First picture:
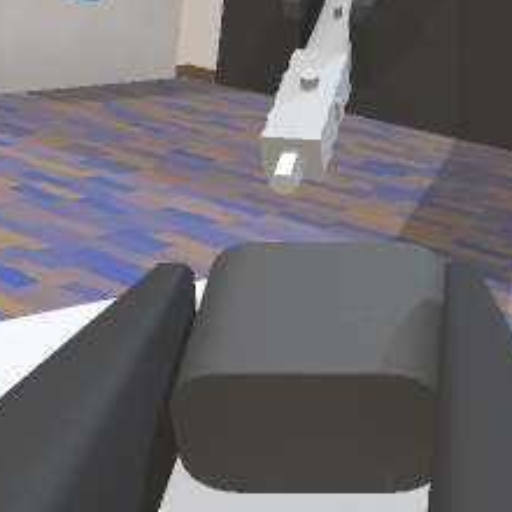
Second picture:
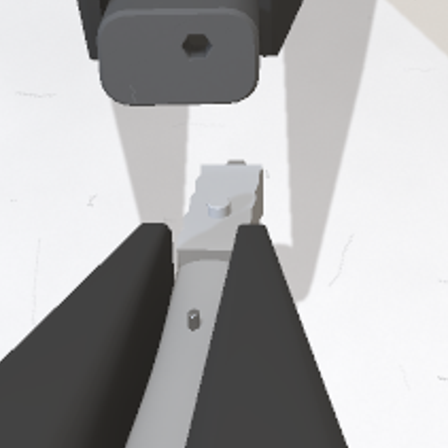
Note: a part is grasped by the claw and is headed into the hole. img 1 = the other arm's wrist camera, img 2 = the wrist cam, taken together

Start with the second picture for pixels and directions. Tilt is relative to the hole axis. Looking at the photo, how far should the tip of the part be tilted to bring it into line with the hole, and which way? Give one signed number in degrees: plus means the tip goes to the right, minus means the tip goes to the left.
-5°
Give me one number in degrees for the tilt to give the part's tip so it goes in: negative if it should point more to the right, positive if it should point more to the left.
+5°
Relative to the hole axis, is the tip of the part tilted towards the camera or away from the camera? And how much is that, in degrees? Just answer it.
away, 3°
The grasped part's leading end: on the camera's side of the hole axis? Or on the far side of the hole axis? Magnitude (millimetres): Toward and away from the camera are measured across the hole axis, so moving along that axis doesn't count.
far side, 6.1 mm
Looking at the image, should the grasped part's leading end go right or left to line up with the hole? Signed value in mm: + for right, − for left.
-7.2
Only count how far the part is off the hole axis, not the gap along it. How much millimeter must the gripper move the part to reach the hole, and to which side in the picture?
7.2 mm to the left
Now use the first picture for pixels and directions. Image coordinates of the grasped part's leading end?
(283, 184)
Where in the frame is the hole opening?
(303, 281)
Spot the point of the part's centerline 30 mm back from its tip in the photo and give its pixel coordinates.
(334, 36)
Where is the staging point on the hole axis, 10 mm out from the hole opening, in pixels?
(317, 212)
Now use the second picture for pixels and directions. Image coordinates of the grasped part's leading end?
(236, 170)
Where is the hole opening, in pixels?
(196, 47)
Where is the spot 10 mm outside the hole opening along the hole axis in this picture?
(191, 78)
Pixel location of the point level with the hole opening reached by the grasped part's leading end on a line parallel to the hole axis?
(241, 88)
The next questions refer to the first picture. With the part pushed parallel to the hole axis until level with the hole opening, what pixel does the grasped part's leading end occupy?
(247, 330)
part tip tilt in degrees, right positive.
-4
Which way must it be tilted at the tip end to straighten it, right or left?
right
